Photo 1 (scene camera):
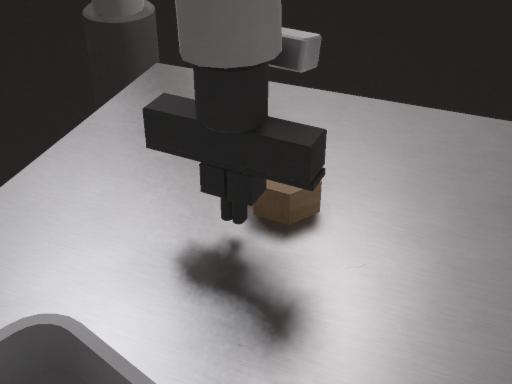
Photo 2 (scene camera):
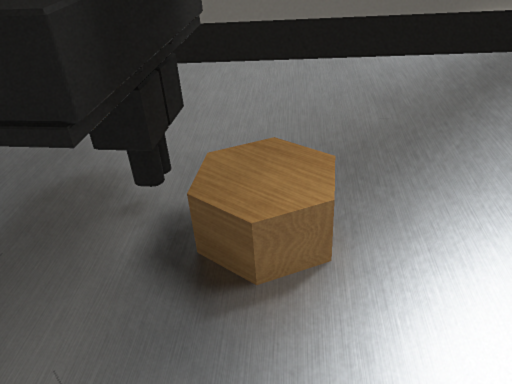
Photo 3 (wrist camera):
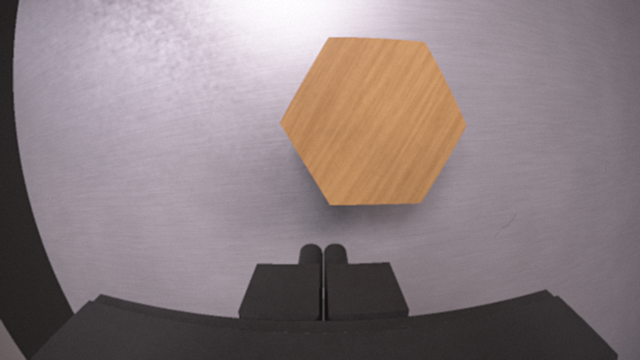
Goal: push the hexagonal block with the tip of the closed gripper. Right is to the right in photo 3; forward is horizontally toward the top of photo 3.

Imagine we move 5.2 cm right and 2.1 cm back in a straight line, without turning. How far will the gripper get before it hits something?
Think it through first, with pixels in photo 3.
Path of the gripper's tip: (323, 257) to (437, 293)
Height above the table: 1.4 cm to 1.4 cm
Nothing is in the way.
Answer: All the way
